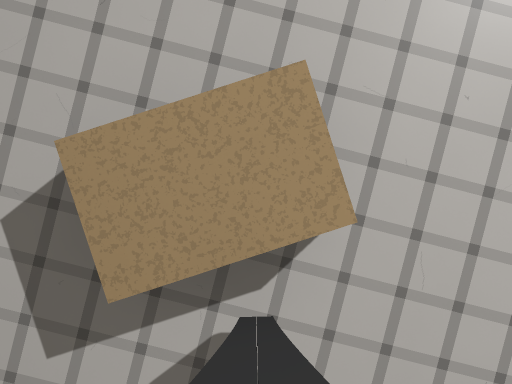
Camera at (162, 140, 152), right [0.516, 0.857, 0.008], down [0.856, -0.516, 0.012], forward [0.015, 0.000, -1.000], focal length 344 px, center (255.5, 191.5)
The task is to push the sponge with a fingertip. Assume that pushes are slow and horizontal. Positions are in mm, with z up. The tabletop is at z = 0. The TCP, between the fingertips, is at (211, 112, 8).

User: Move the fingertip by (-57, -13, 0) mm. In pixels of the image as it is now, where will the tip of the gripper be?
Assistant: (160, 221)

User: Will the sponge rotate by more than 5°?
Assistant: Yes.
